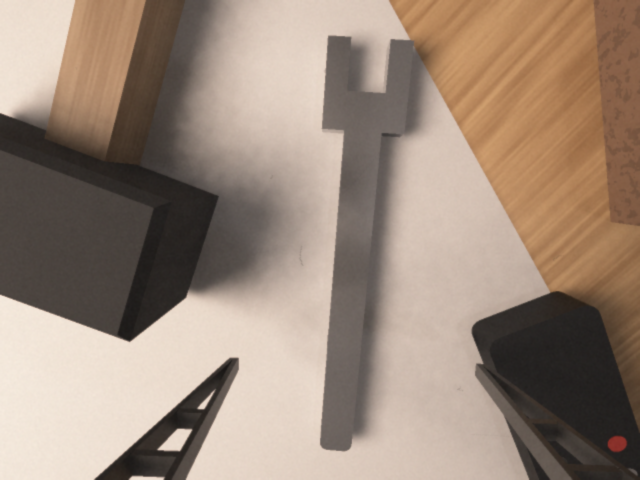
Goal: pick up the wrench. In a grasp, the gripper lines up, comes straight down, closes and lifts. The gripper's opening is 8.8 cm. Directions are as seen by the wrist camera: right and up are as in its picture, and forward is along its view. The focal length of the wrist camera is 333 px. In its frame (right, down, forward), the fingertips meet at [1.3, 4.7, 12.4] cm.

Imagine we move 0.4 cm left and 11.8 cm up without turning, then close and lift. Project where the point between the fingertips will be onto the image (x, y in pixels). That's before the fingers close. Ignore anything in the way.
[345, 50]

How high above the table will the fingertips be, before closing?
0.5 cm

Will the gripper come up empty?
No

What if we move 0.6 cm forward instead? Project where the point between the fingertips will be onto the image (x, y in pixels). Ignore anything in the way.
[354, 360]

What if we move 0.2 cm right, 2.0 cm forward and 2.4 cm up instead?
[355, 293]
